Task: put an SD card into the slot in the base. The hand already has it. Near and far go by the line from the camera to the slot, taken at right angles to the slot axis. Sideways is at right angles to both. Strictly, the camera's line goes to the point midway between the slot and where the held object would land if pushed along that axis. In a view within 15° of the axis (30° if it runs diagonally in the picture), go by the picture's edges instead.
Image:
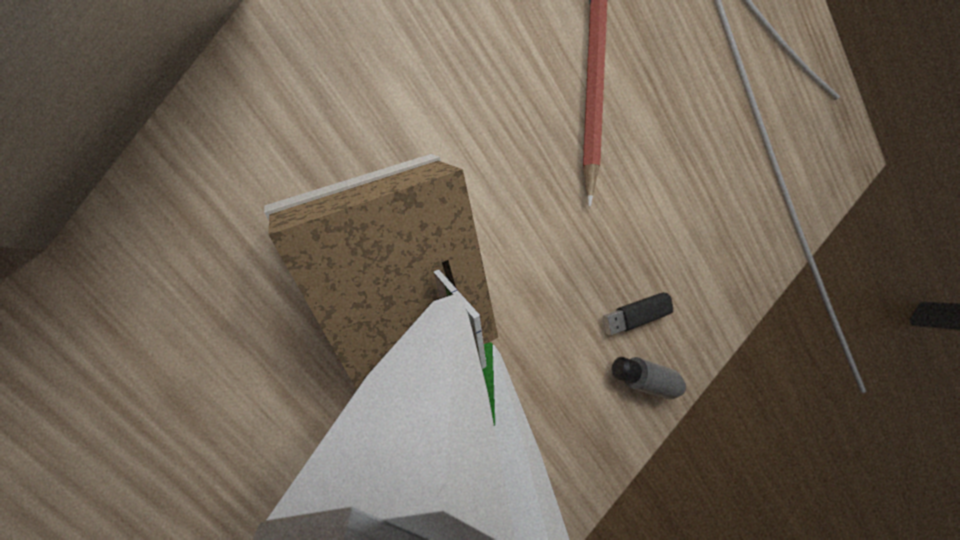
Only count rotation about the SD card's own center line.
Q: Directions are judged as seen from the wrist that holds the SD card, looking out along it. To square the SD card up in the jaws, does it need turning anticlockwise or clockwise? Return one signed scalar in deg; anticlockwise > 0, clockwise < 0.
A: 19.9

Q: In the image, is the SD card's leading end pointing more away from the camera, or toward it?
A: Away
